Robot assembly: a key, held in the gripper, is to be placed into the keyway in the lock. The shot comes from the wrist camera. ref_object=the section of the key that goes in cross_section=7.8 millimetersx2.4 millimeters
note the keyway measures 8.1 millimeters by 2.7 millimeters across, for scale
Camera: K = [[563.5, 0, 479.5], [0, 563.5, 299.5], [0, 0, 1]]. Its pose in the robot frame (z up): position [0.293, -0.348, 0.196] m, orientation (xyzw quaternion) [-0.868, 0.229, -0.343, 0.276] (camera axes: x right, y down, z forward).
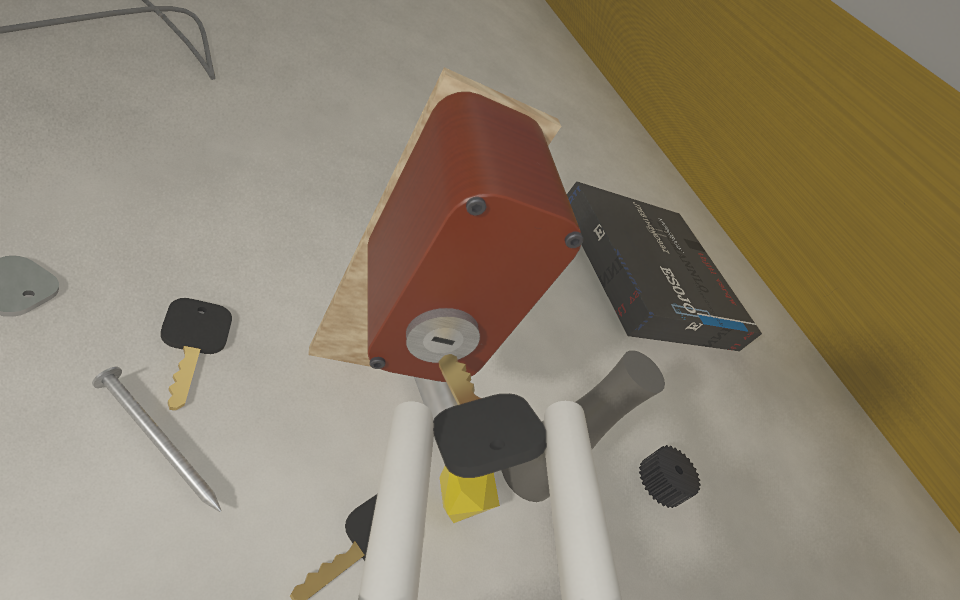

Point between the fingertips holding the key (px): (488, 419)
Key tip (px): (447, 357)
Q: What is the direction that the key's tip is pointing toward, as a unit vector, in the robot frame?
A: [0.52, 0.72, -0.46]
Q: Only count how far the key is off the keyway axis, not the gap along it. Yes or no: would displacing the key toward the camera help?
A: Yes
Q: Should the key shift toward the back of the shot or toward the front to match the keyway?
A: Toward the front
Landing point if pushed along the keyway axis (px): (446, 347)
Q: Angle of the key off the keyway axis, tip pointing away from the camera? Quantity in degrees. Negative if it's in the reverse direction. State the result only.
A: 25
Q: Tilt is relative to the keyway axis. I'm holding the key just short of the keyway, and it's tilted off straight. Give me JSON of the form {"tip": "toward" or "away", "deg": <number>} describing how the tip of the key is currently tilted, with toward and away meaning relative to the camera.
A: {"tip": "away", "deg": 25}
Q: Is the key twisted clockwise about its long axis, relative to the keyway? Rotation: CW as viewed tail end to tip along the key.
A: No
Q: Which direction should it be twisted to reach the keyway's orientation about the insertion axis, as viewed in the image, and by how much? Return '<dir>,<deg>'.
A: clockwise,30
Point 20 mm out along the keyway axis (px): (448, 390)
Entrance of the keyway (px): (443, 340)
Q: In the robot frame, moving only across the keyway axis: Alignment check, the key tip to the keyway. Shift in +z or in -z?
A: +z
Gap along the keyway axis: 4.3 mm
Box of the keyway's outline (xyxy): [431, 336, 455, 345]
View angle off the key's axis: 30°
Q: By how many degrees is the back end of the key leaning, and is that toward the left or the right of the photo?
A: 11°, toward the right.
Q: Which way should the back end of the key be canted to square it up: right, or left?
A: It should be canted left.
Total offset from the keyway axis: 4.2 mm
